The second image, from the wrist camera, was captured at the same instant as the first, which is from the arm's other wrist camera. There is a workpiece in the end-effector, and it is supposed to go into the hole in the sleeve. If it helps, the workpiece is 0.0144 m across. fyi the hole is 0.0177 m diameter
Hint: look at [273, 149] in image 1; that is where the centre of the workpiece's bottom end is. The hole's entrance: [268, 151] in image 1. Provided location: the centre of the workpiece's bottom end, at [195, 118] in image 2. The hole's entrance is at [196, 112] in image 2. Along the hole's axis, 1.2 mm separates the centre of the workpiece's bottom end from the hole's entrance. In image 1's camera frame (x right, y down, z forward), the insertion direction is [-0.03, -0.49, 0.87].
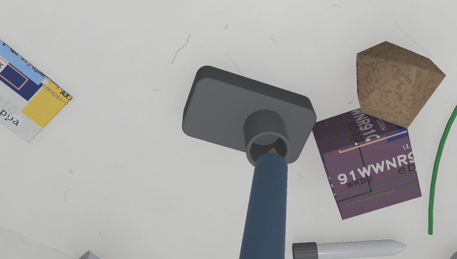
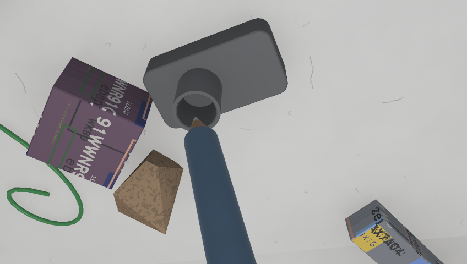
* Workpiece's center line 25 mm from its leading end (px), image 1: [270, 173]
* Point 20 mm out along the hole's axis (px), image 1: [273, 175]
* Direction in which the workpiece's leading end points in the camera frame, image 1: [0.13, -0.38, 0.92]
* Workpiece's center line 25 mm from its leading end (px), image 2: [203, 148]
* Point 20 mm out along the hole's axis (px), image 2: [192, 136]
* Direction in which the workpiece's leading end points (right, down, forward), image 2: [-0.18, -0.51, 0.84]
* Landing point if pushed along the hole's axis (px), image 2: [195, 117]
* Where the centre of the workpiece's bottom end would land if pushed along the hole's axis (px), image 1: [272, 148]

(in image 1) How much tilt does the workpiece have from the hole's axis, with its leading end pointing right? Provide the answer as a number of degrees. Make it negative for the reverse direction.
+7

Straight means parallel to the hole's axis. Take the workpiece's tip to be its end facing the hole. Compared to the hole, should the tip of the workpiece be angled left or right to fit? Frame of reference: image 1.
Left.

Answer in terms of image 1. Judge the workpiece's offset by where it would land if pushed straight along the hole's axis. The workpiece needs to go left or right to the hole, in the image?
Left

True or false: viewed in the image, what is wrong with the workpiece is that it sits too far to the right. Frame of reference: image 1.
True

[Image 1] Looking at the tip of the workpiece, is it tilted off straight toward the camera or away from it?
Away

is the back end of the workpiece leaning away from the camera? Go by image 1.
no

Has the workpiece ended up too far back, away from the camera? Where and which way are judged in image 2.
Yes
